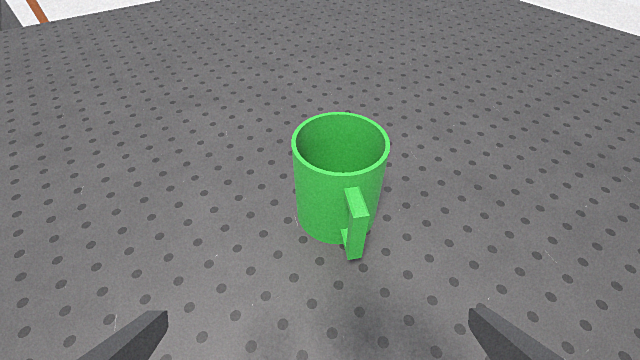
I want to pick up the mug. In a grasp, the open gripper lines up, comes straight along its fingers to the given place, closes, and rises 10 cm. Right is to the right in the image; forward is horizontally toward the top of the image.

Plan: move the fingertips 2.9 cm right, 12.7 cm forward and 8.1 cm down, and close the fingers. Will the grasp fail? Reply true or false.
false
